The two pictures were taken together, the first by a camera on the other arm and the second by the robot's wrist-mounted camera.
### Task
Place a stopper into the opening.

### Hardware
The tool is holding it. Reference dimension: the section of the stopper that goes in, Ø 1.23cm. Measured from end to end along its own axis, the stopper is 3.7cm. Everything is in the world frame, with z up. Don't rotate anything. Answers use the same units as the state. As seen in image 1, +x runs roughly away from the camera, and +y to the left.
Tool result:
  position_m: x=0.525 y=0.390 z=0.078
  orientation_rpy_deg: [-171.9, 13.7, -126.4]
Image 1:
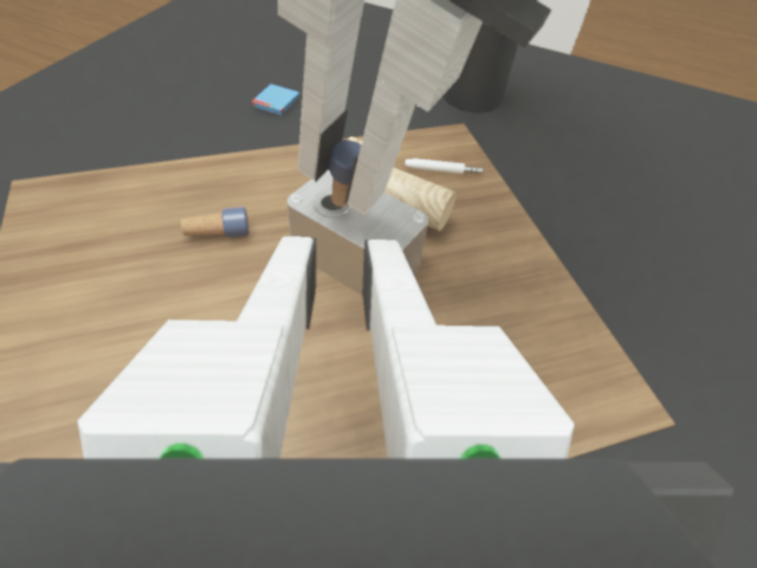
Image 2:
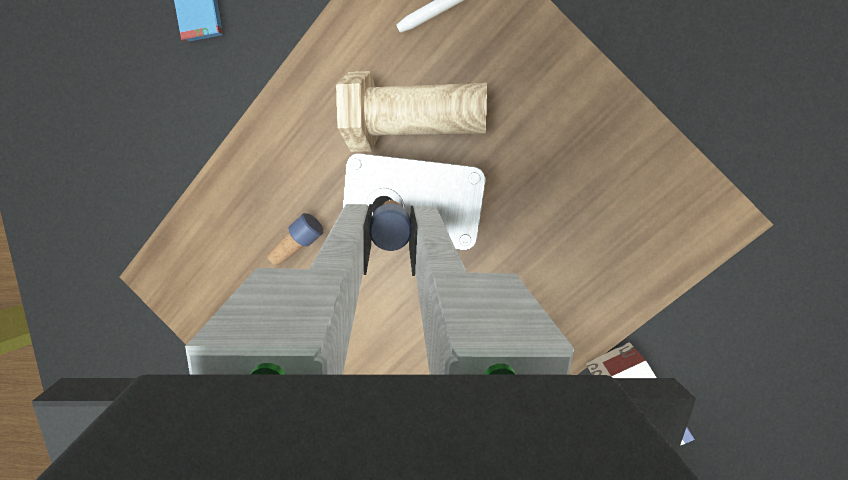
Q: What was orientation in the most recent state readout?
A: [-171.9, 13.7, -126.4]
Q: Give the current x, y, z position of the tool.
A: x=0.525 y=0.390 z=0.078
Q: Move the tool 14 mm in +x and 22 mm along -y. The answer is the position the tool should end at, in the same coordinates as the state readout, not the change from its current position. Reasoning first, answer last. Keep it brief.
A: Now at x=0.525 y=0.390 z=0.078
Move by x=0.014 y=-0.022 z=0.000
x: 0.525 + 0.014 = 0.539
y: 0.390 - 0.022 = 0.368
z: 0.078 + 0.000 = 0.078
Final answer: x=0.539 y=0.368 z=0.078
